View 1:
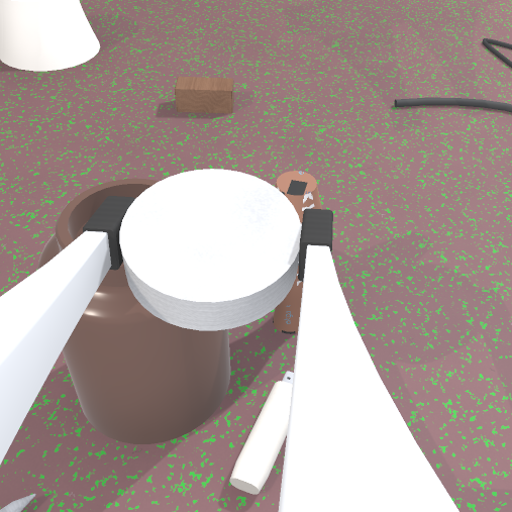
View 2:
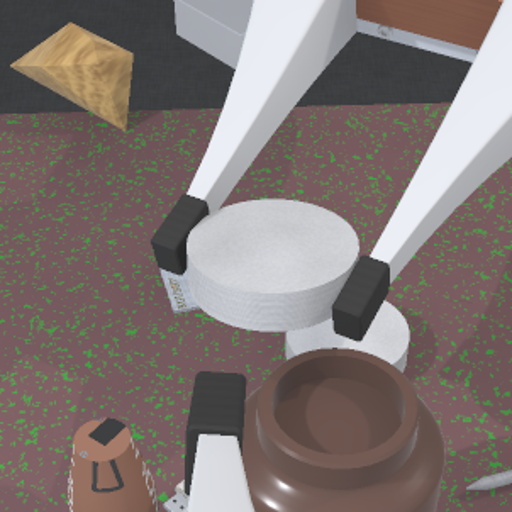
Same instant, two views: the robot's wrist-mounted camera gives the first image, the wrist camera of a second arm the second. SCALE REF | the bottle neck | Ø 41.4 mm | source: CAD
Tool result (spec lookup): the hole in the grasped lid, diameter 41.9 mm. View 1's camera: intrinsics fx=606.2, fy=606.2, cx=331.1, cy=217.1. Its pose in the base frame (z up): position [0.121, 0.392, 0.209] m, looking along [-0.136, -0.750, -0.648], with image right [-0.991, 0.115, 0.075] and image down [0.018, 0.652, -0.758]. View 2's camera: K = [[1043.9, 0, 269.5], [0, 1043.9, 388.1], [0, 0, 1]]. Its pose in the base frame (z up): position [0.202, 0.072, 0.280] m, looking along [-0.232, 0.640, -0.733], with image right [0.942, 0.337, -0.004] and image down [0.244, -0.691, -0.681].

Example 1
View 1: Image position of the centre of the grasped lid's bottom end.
[213, 259]

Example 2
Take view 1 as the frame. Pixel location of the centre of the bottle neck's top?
[126, 217]

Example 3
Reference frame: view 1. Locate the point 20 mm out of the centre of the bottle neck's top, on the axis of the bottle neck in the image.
[116, 164]

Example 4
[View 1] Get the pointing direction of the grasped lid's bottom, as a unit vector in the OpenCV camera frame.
[-0.12, 0.68, 0.72]

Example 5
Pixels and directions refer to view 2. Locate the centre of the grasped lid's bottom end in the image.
[272, 281]

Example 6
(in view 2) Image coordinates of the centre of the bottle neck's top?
[338, 403]

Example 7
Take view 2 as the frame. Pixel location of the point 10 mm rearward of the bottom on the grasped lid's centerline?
[272, 250]

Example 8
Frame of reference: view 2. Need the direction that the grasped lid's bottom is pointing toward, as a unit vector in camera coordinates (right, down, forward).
[0.00, 0.76, 0.65]

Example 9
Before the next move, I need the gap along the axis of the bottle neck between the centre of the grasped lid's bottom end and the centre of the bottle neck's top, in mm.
9.0 mm

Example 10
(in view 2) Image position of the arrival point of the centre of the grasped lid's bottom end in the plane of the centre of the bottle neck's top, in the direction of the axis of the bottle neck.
[272, 305]

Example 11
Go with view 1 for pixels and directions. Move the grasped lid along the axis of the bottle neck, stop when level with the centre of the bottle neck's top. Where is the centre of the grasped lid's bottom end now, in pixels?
[215, 282]

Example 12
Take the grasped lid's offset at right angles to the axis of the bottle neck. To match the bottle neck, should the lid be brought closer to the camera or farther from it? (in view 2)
Closer

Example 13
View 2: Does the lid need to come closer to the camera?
Yes.

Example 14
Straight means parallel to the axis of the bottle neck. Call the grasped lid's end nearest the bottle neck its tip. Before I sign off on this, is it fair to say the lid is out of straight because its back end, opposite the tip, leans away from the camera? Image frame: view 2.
Yes

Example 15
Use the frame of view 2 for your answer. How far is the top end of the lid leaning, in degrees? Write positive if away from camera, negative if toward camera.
+7°

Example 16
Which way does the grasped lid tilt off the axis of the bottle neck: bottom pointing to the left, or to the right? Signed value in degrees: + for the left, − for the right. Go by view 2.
0

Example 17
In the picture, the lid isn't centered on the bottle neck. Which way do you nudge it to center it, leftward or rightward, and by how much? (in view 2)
Rightward, 18.1 mm

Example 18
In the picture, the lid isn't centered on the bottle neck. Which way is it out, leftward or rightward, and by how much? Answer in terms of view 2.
Leftward, 18.1 mm
